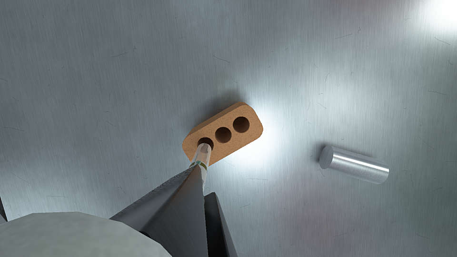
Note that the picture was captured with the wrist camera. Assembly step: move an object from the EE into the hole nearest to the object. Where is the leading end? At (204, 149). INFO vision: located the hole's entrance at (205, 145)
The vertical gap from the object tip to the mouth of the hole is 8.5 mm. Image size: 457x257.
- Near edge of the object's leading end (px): (206, 143)
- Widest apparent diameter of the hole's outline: 17 px
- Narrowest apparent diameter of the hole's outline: 16 px
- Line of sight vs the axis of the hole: 16 deg
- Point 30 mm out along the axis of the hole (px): (202, 154)
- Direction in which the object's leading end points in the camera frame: [-0.02, -0.19, 0.98]
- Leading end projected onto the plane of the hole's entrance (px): (205, 147)
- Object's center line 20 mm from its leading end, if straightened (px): (202, 156)
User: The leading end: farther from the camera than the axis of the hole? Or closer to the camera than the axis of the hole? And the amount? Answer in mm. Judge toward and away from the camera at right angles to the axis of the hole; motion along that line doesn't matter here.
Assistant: 1.9 mm farther
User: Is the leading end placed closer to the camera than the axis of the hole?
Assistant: No
